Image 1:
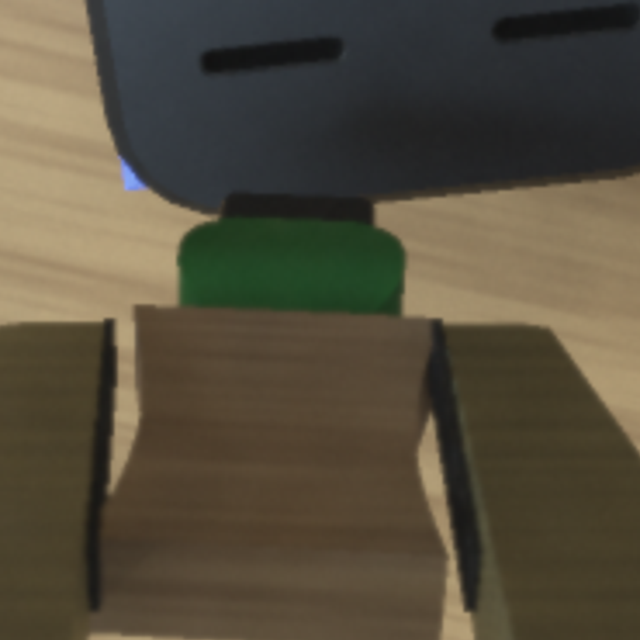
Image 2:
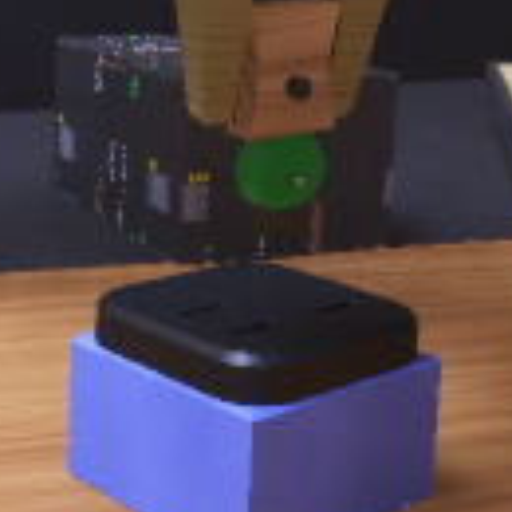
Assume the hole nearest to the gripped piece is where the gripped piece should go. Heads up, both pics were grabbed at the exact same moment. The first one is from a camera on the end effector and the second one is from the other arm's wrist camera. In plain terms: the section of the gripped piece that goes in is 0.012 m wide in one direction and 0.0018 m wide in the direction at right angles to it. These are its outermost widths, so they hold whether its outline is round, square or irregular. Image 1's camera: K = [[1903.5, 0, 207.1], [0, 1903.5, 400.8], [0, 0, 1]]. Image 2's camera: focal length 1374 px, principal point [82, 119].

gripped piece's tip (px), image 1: [298, 204]
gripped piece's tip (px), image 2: [277, 233]
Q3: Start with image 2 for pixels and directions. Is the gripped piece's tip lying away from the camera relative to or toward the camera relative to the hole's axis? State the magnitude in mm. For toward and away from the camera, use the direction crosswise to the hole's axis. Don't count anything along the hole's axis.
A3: 1.6 mm toward
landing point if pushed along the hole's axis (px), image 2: [272, 331]
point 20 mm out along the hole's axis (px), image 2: [257, 232]
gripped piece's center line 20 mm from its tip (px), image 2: [281, 136]
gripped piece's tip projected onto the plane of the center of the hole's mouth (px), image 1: [295, 97]
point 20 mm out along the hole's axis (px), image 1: [272, 158]
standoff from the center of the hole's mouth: 20.4 mm
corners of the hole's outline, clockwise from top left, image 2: [227, 331], [269, 321], [276, 323], [234, 334]
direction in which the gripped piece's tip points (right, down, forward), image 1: [0.08, -0.58, 0.81]
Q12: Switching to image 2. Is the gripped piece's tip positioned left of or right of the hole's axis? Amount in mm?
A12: 4.0 mm right
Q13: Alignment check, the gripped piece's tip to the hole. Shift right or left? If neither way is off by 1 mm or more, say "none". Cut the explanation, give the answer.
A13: left
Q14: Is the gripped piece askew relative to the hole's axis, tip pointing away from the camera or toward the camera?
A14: away
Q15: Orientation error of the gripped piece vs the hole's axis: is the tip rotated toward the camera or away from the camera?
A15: away
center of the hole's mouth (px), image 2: [252, 327]
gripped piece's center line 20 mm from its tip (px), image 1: [286, 347]
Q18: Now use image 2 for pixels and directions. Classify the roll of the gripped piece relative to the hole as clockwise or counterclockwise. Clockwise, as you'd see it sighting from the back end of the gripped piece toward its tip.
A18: clockwise
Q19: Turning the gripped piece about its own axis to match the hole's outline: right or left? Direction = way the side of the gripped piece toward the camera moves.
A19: right
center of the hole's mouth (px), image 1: [272, 56]
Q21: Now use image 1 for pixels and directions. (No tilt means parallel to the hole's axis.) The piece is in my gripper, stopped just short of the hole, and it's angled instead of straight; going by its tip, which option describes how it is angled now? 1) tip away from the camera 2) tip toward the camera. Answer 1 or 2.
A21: 2
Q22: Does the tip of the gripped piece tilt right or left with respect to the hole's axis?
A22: right
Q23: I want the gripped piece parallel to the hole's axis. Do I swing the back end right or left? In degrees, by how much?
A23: 3° right
